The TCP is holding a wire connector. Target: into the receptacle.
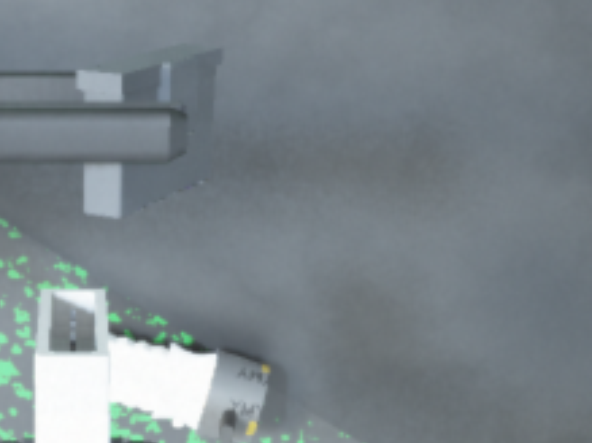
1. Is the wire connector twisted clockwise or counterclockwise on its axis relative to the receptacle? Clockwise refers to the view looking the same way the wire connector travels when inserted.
Clockwise
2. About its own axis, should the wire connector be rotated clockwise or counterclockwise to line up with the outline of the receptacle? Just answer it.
Counterclockwise
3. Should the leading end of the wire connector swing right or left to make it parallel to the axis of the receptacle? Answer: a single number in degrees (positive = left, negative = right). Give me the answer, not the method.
0
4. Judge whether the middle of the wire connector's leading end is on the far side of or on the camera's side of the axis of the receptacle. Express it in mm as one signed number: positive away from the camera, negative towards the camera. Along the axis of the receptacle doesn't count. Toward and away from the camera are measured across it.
+1
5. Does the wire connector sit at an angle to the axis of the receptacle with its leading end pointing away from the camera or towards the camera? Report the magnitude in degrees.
Away, 2°
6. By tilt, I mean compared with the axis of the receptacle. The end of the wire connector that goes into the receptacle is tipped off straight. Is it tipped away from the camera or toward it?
away
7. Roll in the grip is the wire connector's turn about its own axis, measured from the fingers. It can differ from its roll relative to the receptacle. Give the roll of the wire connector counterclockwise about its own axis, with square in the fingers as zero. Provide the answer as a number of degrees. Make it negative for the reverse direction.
-32
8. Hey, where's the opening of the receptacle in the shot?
(72, 319)
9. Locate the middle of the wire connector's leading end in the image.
(149, 195)
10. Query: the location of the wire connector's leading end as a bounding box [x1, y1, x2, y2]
[81, 173, 211, 220]
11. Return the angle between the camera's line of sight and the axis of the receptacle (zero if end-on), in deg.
72°
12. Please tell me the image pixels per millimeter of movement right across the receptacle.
8.0
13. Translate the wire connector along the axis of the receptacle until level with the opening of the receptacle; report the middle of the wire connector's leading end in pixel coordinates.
(146, 319)
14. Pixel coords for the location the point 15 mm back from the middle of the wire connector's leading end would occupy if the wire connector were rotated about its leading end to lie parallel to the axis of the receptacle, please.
(153, 64)
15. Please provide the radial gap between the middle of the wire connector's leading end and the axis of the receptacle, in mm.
9 mm
